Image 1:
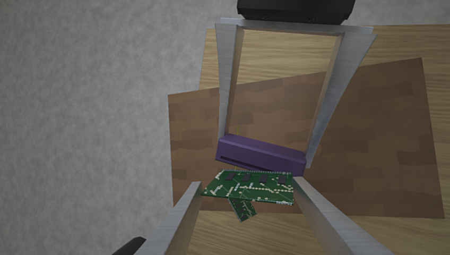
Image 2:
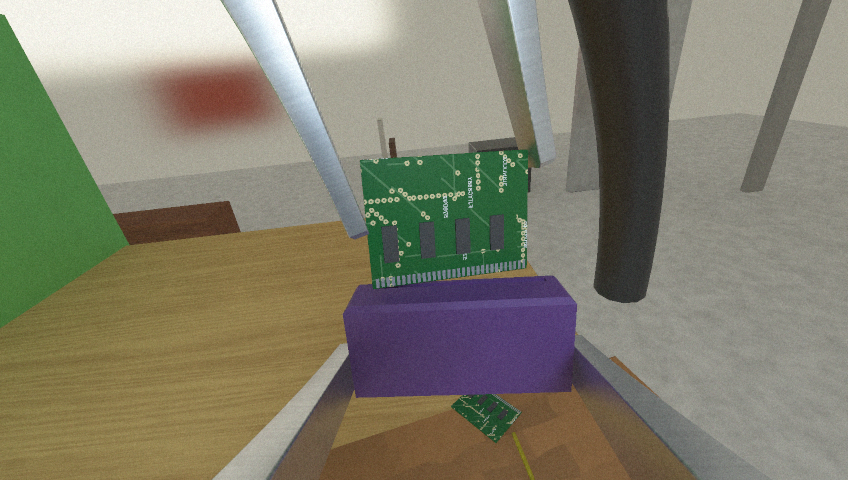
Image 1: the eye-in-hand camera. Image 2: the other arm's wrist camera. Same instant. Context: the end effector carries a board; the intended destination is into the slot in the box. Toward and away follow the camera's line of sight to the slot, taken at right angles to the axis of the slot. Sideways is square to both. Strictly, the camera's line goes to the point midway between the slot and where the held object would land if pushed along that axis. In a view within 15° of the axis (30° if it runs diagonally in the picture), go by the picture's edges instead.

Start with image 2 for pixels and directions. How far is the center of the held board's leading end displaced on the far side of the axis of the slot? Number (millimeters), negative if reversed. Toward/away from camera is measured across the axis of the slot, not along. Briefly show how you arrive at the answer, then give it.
Image 2: leading end at (452, 277), slot at (461, 283)
Image 1: leading end at (255, 171), slot at (253, 166)
Let g be the gap along the axis, d the offset away from image 2's camera, and s the offset to the right in image 2
s ≈ -3.3 mm
In image 2 it looks 2.2 mm out along the axis: 0.91 g + 0.42 d + 0.01 s = 2.2
In image 1 it looks 2.7 mm out along the axis: 0.35 g + 0.91 d + 0.21 s = 2.7
Solving: g = 0.9 mm, d = 3.4 mm
So: 3.4
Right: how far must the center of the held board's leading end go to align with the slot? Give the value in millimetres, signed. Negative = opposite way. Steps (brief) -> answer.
Leading end at (452, 277), slot at (461, 283)
Gap along the axis ≈ 0.9 mm
Pushed straight in, it lands at (452, 280)
Its miss has a component of 8.3 px left
Scale that way ≈ 2.55 px/mm
Offset = 8.3 / 2.55 = 3.3 mm
So: 3.3
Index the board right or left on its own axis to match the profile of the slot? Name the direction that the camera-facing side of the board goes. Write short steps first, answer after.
Across its leading end, its midline runs from (375, 288) to (523, 268)
Matched to the slot, that would run from (376, 280) to (530, 274)
So it's rolled about 15° right
So: Left
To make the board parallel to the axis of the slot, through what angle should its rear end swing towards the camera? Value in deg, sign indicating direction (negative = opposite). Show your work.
Leading end at (452, 277)
30 mm back along its center line: (449, 202)
If it were straight, that would be at (448, 203)
The difference has a component of 0.9 px farther from the camera
At about 0.54 px/mm, that's 0.9 / 0.54 = 1.7 mm
Its rear end leans asin(1.7 / 30) = 3° that way, so its leading end points closer to the camera
So: 3
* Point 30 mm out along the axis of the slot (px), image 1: (246, 178)
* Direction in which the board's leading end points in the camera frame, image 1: [0.33, -0.16, 0.93]
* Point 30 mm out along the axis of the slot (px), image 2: (458, 207)
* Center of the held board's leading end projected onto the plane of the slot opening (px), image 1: (255, 171)
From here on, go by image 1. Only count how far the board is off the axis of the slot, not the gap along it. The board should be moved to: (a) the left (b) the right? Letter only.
a
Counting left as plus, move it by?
3.9 mm
